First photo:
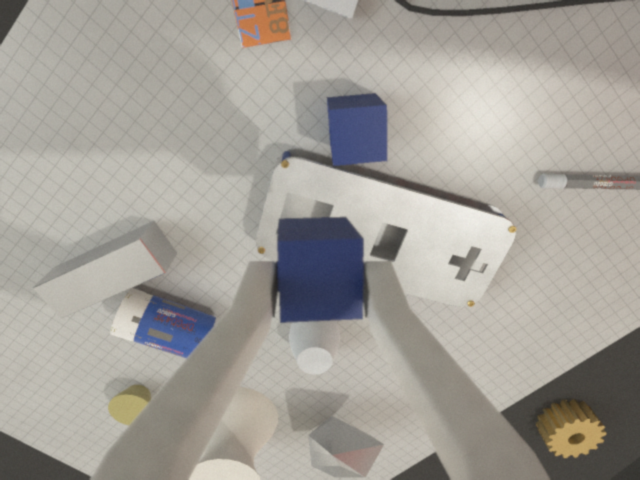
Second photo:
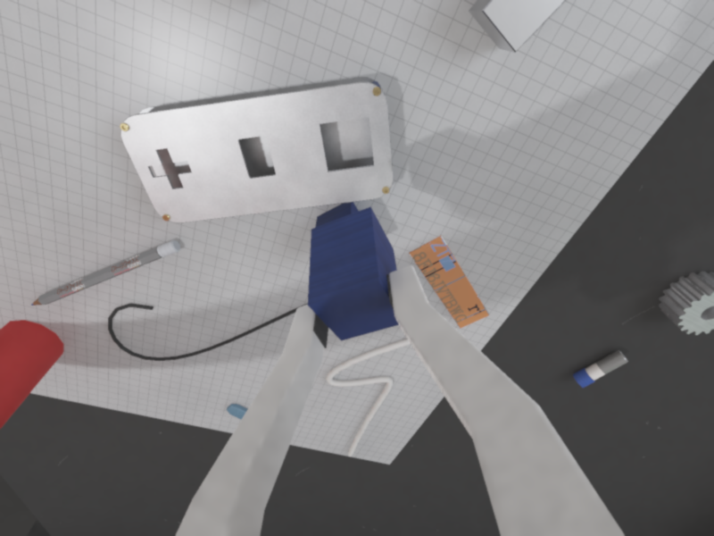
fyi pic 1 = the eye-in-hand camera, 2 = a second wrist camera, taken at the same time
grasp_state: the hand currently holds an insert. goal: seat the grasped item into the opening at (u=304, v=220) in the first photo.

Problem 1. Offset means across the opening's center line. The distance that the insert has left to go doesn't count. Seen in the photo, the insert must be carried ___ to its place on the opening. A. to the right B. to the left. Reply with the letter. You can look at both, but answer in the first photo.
B

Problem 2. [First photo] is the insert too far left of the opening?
no

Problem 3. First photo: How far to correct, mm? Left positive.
5 mm

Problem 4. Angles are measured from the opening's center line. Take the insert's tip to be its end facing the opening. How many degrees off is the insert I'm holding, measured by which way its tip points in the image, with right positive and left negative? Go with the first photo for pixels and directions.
-3.2°

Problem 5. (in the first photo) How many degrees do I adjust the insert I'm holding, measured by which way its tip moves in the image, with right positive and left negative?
3.2°

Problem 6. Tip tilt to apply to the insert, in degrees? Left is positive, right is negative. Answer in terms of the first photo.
-3.2°

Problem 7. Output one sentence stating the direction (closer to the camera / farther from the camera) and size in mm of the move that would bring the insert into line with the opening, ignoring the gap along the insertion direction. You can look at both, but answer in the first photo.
Move it 20 mm farther from the camera.

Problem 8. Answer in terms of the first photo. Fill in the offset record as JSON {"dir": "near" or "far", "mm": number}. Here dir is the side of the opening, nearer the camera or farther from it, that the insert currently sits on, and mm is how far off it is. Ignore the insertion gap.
{"dir": "near", "mm": 20}

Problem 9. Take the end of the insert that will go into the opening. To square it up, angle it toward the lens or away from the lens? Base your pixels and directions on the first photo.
Toward the lens

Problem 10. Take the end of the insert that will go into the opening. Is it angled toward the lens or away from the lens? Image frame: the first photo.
Away from the lens

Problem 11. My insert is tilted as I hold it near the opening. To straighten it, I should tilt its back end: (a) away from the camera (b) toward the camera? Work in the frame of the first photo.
a

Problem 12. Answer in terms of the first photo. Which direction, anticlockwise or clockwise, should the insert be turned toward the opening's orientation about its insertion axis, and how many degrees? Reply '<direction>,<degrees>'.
clockwise,17.0

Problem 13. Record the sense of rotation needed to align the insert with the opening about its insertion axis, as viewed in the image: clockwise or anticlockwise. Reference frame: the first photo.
clockwise

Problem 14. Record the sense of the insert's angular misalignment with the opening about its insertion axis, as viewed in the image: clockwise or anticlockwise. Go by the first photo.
anticlockwise
